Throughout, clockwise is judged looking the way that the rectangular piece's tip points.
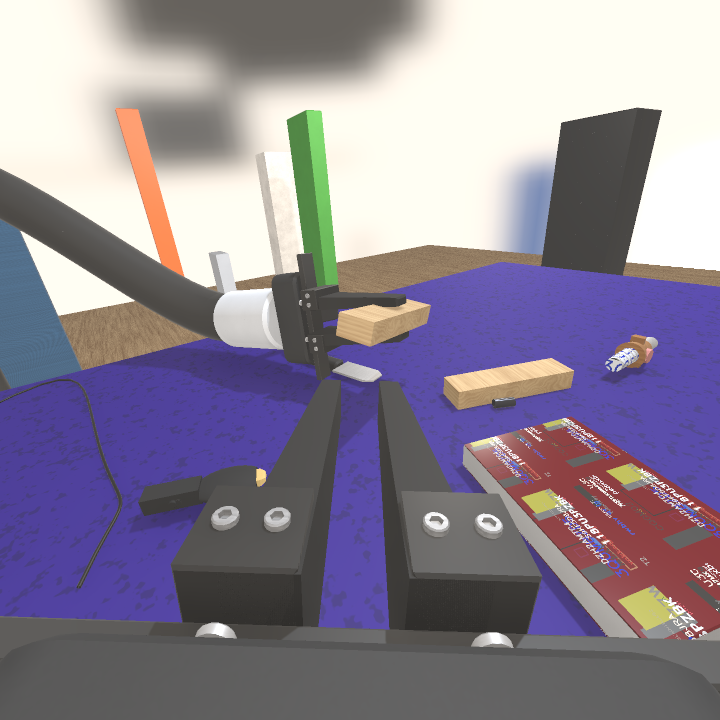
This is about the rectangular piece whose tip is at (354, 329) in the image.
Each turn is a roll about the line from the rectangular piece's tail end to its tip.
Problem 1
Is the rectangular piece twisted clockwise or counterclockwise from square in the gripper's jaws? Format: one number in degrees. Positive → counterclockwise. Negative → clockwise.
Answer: 15
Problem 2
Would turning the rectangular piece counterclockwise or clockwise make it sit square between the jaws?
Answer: clockwise
